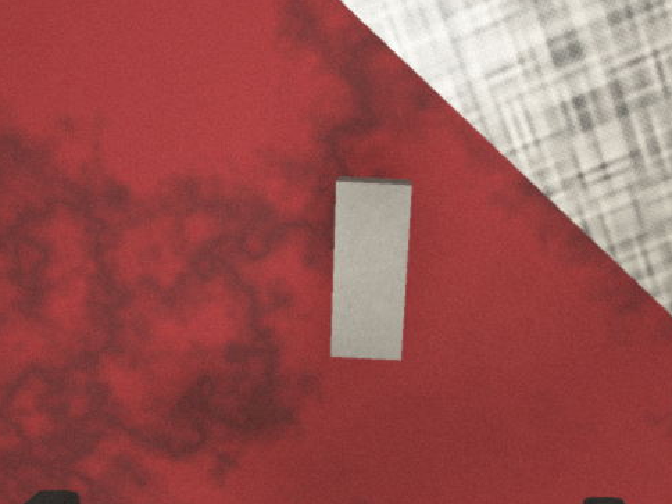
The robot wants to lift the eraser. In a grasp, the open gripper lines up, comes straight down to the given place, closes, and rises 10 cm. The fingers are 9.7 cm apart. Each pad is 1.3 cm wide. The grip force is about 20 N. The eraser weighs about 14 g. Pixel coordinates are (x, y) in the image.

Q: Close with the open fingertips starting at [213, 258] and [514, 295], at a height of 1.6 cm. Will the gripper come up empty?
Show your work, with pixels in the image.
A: Way in: clear.
Between the pads: nothing. They close 0.3 cm short of it.
Answer: Yes
